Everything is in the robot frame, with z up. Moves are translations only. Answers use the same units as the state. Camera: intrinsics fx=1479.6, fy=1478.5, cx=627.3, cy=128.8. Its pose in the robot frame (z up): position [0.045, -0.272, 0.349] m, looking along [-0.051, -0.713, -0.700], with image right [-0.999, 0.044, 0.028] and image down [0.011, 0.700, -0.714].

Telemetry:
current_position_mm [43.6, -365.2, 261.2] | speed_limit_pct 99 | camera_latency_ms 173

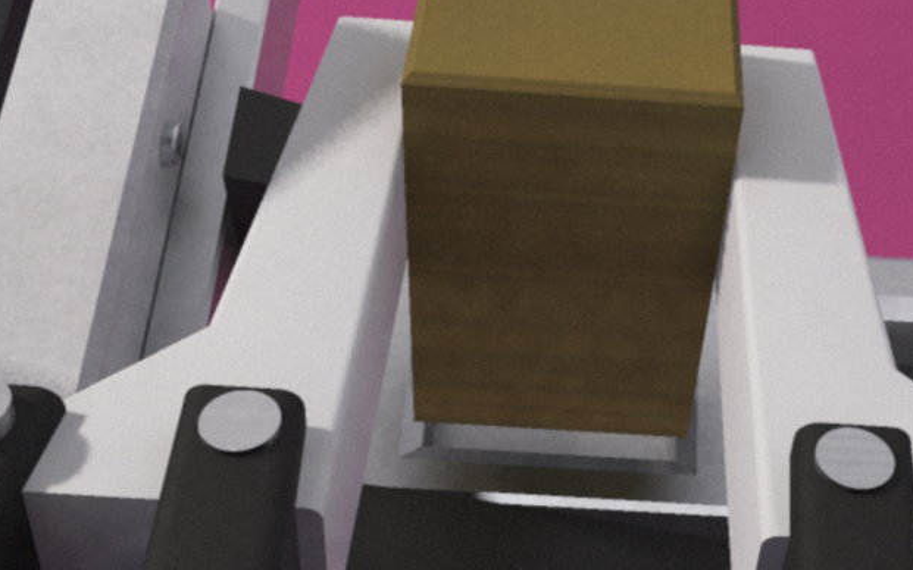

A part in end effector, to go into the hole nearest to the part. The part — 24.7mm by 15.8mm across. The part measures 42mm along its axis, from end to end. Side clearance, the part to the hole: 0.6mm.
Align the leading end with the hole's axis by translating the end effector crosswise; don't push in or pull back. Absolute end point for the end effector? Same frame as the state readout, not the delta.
[43.3, -369.4, 262.4]
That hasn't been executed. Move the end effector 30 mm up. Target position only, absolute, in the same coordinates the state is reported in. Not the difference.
[43.6, -365.2, 291.2]
